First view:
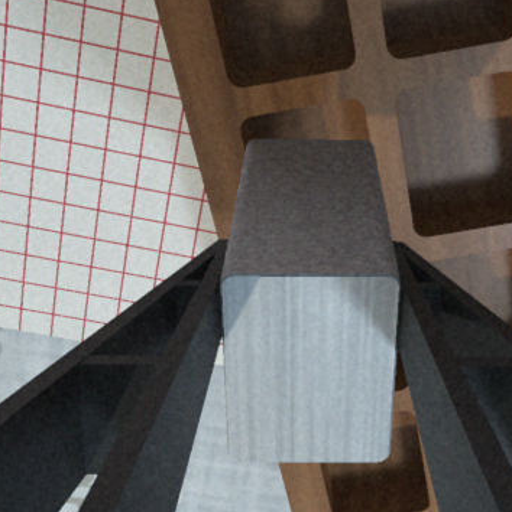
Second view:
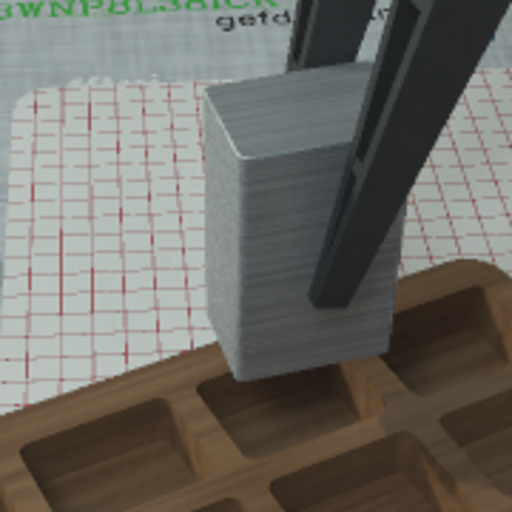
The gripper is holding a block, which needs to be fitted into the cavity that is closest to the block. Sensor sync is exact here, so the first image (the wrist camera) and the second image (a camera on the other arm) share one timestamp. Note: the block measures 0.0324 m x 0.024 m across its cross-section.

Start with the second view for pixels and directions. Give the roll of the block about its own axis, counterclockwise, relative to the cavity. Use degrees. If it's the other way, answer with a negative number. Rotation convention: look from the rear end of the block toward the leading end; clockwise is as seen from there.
-11
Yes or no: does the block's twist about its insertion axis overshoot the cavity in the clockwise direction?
Yes
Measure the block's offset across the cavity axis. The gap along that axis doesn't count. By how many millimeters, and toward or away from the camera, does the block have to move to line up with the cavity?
1 mm toward the camera.
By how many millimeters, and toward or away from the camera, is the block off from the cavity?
1 mm away from the camera.
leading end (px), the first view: [309, 216]
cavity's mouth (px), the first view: [315, 183]
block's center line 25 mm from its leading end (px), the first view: [309, 281]
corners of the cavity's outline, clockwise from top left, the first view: [237, 118], [363, 96], [387, 244], [271, 263]
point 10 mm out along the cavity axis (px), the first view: [315, 203]
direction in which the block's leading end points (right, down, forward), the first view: [-0.02, -0.44, 0.90]
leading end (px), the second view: [295, 330]
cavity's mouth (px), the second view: [291, 397]
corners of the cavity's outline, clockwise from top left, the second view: [191, 385], [329, 336], [392, 409], [248, 463]
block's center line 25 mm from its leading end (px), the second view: [301, 229]
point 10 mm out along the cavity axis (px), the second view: [293, 362]
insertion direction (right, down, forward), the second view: [0.01, 0.64, 0.76]
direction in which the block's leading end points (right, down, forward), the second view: [0.01, 0.64, 0.76]
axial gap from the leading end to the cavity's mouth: 17 mm
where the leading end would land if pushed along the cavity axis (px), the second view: [291, 392]
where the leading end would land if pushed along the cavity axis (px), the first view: [309, 181]
